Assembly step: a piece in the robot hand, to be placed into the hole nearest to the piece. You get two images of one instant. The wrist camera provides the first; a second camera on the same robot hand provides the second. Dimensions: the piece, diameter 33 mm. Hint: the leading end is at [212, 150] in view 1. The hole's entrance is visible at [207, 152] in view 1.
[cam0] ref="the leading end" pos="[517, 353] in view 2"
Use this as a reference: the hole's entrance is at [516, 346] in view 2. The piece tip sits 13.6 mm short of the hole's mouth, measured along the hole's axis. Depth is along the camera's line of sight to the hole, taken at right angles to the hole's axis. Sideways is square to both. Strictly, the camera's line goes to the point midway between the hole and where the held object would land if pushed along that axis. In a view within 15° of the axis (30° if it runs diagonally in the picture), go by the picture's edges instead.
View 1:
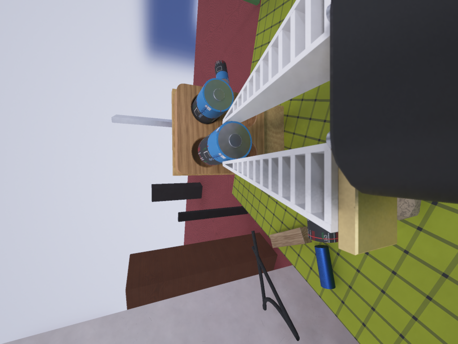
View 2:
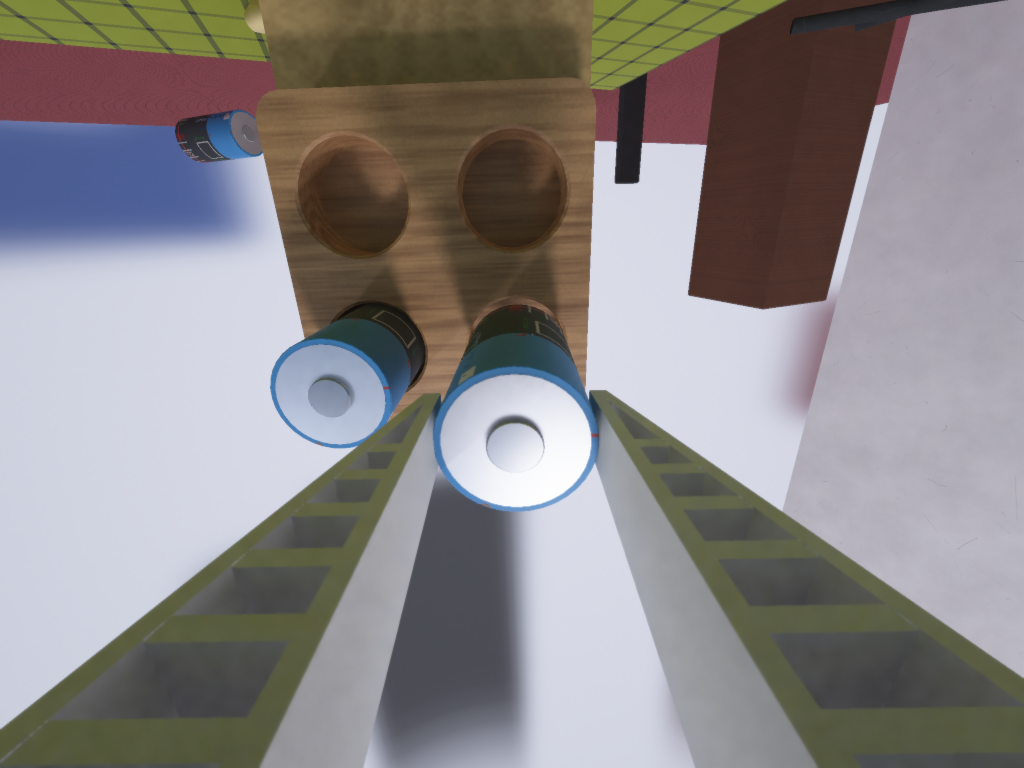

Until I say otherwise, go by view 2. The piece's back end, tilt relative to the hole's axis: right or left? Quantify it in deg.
left, 2°
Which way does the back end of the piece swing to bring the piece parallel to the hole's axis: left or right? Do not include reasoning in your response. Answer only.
right
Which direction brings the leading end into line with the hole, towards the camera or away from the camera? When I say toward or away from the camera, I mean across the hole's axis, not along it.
away
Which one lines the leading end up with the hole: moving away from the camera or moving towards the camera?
away
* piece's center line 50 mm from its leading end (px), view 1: [229, 143]
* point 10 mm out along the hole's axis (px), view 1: [209, 151]
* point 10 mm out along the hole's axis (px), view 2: [517, 354]
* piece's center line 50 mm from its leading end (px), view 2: [515, 419]
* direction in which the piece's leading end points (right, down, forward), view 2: [0.03, -0.37, 0.93]
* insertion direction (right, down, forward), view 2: [0.00, -0.37, 0.93]
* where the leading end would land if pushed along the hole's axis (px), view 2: [516, 342]
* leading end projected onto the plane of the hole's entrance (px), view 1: [208, 152]
